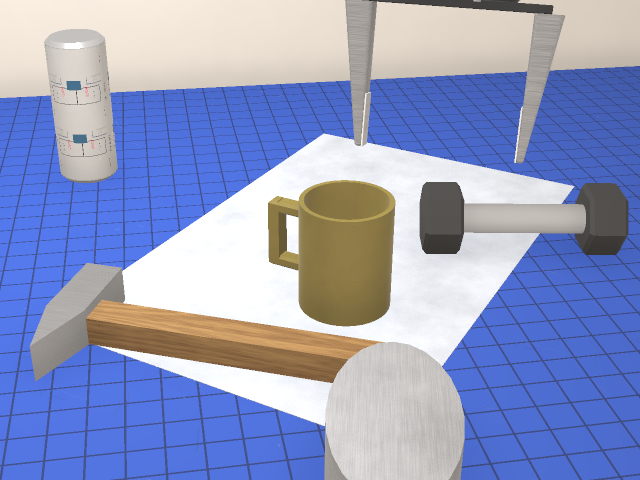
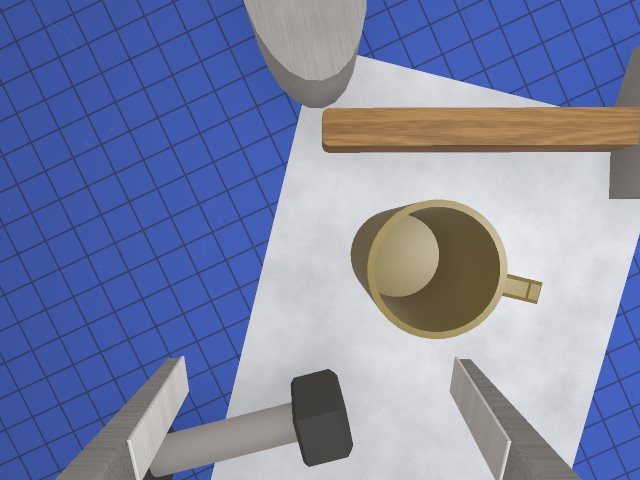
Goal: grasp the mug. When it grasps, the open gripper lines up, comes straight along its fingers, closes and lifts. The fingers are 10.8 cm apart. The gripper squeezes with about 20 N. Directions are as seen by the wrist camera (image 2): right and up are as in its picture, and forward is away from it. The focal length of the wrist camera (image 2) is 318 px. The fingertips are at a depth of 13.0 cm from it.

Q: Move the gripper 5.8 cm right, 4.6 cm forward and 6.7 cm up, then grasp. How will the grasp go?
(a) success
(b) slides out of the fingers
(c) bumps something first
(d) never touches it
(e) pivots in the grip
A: a

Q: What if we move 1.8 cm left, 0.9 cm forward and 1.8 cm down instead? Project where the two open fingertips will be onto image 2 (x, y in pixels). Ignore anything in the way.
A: [153, 405] and [401, 406]

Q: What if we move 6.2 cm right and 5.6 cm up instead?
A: [338, 234] and [603, 235]
